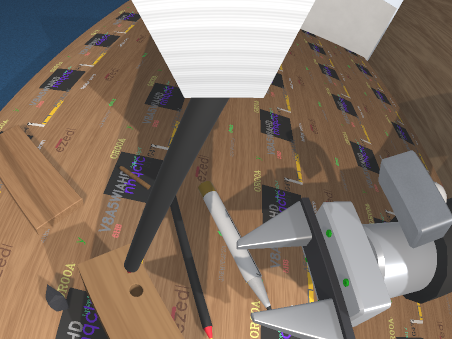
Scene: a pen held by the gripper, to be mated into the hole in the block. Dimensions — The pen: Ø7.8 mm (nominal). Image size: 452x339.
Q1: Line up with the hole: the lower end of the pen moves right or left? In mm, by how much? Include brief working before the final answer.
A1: Lower end at (128, 272), hole at (136, 290)
Gap along the axis ≈ 25.9 mm
Pushed straight in, it lands at (128, 290)
Its miss has a component of 7.5 px left
Scale that way ≈ 1.63 px/mm
Offset = 7.5 / 1.63 = 4.6 mm
So: right, 4.6 mm

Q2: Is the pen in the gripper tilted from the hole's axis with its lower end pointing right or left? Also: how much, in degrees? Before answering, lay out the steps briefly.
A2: Lower end at (128, 272)
50 mm back along its center line: (146, 229)
If it were straight, that would be at (128, 219)
The difference has a component of 18.8 px right
At about 2.57 px/mm, that's 18.8 / 2.57 = 7.3 mm
Its top leans asin(7.3 / 50) = 8° that way, so its lower end points left
So: left, 8°

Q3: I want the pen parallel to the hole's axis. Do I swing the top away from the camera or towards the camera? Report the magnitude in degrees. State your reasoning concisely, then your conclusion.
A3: Lower end at (128, 272)
50 mm back along its center line: (146, 229)
If it were straight, that would be at (128, 219)
The difference has a component of 8.2 px towards the camera
At about 2.16 px/mm, that's 8.2 / 2.16 = 3.8 mm
Its top leans asin(3.8 / 50) = 4° that way, so its lower end points away from the camera
So: away, 4°

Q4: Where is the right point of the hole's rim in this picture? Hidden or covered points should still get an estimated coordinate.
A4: (142, 290)

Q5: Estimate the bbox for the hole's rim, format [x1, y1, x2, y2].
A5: [129, 283, 142, 296]

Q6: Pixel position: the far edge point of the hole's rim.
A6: (136, 283)

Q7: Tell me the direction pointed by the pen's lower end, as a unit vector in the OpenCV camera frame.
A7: [-0.40, 0.45, 0.80]

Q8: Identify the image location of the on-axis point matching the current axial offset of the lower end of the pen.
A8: (136, 272)
